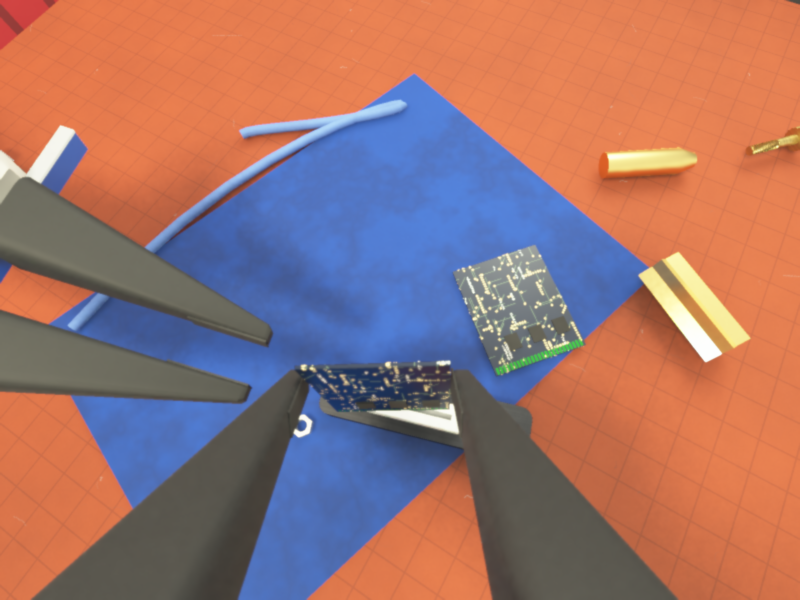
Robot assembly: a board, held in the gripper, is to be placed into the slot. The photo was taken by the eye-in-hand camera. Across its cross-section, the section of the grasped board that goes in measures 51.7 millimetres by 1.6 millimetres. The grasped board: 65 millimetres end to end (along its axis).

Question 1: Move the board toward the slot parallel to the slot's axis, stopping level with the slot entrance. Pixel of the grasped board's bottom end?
(395, 413)
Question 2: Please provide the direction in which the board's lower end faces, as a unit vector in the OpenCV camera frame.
[0.10, 0.44, 0.89]
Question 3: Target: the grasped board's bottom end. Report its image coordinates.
(393, 409)
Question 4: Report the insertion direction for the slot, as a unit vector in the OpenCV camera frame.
[0.05, 0.36, 0.93]
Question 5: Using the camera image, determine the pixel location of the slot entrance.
(398, 404)
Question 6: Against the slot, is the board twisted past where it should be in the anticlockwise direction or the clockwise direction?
anticlockwise
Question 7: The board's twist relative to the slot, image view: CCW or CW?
CCW
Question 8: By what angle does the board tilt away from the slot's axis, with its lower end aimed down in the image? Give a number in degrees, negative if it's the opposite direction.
+5
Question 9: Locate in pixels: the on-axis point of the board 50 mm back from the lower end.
(377, 378)
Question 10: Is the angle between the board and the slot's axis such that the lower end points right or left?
right
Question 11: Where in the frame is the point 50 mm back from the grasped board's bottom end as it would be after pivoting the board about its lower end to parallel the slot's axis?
(383, 390)
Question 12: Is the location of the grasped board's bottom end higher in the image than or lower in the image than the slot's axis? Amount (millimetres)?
lower, 4 mm
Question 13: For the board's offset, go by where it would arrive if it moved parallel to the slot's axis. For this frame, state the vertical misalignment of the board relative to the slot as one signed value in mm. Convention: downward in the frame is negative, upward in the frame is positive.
-4 mm
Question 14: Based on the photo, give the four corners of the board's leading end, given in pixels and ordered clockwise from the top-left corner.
(339, 408), (448, 406), (448, 409), (338, 412)
